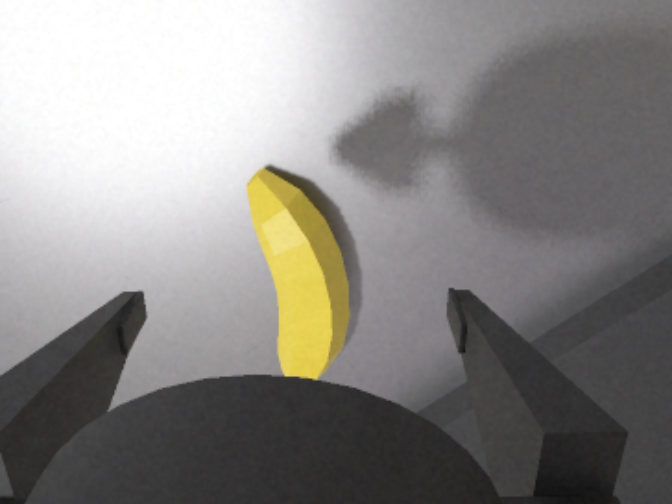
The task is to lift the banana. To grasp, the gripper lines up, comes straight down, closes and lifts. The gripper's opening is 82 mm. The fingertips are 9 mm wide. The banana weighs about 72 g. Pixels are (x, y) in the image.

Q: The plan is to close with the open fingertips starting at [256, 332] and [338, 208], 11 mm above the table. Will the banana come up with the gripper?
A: Yes.
